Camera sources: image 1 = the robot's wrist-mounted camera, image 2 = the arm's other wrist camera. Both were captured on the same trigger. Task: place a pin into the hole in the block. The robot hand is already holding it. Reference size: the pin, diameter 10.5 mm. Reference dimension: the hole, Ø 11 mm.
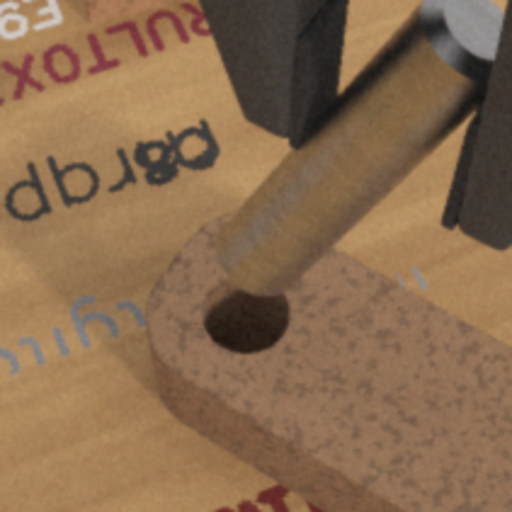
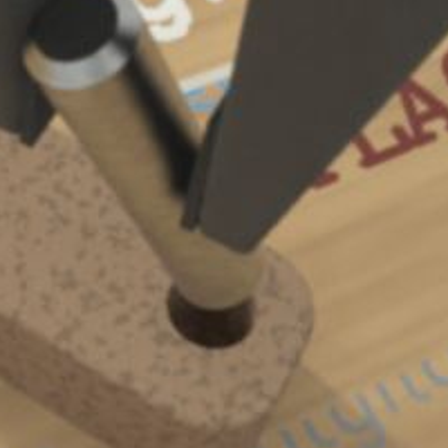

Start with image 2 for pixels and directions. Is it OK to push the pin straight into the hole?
No. Swing the pin's top 22° right and 10° to the far side, pivoting on its bottom. Shift the pin 1.5 mm to the far side. Then slide it straight in.
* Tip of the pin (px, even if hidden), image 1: [252, 260]
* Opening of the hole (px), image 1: [245, 313]
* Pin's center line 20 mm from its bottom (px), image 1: [332, 178]
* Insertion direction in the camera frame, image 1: [-0.11, 0.60, 0.79]
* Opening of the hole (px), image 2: [212, 306]
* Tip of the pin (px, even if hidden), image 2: [222, 269]
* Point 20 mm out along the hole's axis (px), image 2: [240, 223]
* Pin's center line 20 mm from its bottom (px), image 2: [172, 185]
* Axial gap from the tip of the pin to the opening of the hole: 11.8 mm
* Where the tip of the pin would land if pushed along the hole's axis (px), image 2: [206, 316]
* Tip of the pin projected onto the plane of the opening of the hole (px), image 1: [252, 304]
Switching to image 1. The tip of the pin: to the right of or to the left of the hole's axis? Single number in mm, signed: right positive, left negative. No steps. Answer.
0.8
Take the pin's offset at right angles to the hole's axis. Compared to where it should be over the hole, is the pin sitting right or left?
right
